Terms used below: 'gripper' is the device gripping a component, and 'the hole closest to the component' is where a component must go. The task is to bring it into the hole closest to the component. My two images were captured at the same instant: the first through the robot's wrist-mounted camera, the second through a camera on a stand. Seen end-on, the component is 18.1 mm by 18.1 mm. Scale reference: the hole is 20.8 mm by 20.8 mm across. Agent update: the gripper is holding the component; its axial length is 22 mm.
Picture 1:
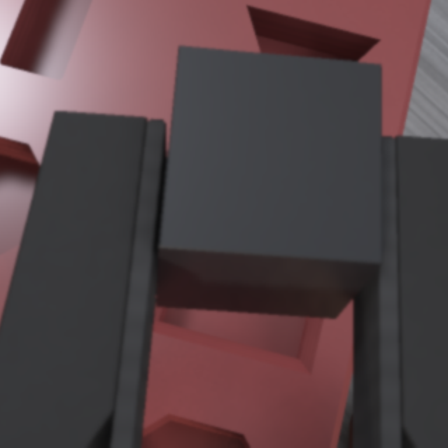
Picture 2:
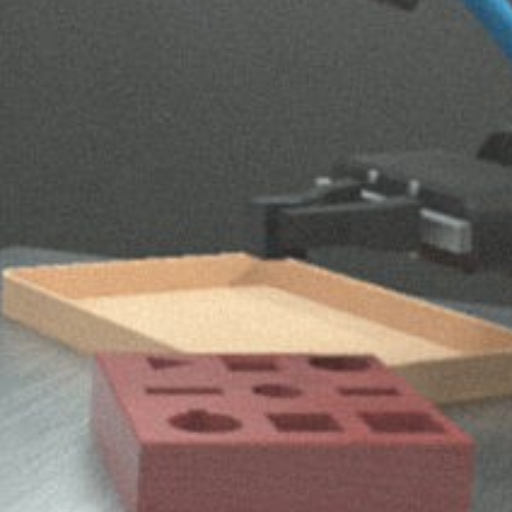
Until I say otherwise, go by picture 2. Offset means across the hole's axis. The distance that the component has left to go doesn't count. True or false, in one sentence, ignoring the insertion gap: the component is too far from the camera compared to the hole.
True, it is too far from the camera.

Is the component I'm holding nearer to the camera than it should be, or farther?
It's farther than it should be.

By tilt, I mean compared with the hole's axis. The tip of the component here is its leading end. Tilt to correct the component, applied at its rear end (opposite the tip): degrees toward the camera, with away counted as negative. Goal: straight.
2°

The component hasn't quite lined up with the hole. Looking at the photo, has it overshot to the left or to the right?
It has overshot to the right.

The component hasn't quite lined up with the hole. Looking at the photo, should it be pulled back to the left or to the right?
It should be pulled back to the left.

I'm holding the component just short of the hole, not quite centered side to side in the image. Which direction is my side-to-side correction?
Leftward.

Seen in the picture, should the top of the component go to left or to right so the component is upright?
right

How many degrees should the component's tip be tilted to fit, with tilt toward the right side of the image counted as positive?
-2°

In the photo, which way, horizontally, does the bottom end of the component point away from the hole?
Right
